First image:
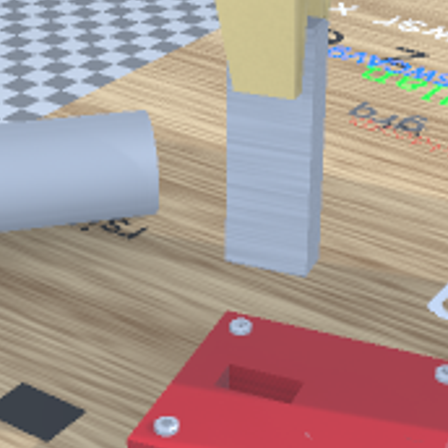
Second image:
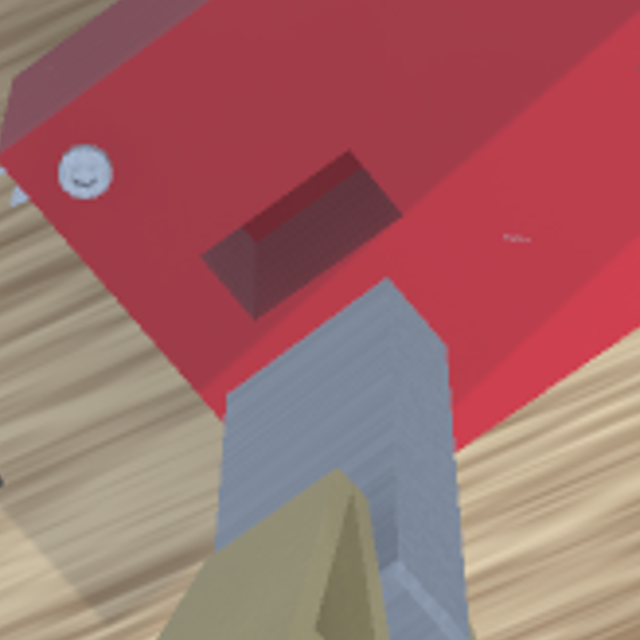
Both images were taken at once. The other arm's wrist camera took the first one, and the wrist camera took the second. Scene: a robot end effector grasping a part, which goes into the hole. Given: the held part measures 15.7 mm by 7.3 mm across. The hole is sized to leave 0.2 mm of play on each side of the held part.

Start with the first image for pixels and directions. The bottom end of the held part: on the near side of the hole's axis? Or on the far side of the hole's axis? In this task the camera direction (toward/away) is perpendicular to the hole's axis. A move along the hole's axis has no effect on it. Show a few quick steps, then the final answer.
The first image: tip at (272, 262), hole at (259, 383)
The second image: tip at (336, 366), hole at (301, 236)
Let g be the gap along the axis, d the offset away from the first image's camera, and s the offset to the right in the first image
s ≈ 2.3 mm
In the first image it looks 22.1 mm out along the axis: 0.81 g + 0.59 d = 22.1
In the second image it looks 2.5 mm across the axis (right is positive): -0.85 d + 0.53 s = 2.5
Solving: g = 28.4 mm, d = -1.5 mm
=> near side
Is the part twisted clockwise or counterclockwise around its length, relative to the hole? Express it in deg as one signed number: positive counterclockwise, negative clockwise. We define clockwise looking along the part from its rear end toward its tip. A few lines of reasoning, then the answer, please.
Across its tip, its midline runs from (236, 255) to (309, 269)
Matched to the hole, that would run from (236, 254) to (308, 270)
So it's rolled about 1° counterclockwise
=> 1
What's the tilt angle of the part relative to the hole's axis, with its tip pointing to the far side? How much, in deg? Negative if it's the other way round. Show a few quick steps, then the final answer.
If it were straight, the part would be seen about 59° from end-on
It's seen about 60° from end-on
Its rear end leans 60 - 59 = 1° to the far side, so its tip points to the near side
=> -1
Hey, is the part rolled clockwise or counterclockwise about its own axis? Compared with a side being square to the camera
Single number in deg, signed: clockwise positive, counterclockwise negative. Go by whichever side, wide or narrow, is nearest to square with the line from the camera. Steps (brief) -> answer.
Across its tip, its midline runs from (236, 255) to (309, 269)
Square to the camera, that would run from (233, 261) to (311, 263)
So it's rolled about 20° clockwise
=> 20
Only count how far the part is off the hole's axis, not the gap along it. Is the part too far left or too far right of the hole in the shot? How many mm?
Right, 2.3 mm
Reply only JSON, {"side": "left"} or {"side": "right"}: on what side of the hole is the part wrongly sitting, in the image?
{"side": "right"}
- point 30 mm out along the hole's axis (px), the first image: (260, 251)
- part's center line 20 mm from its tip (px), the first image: (274, 164)
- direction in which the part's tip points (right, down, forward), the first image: [-0.04, 0.90, 0.44]
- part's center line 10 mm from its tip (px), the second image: (336, 422)
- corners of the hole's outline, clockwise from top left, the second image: (199, 256), (349, 149), (403, 215), (254, 321)
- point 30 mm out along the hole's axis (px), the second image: (303, 388)
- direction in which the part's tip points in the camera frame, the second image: [0.00, -0.32, 0.95]
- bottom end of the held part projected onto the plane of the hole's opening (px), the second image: (330, 223)
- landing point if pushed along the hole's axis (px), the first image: (270, 388)
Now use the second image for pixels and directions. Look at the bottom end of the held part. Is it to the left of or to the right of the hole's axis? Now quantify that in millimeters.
right, 2.5 mm
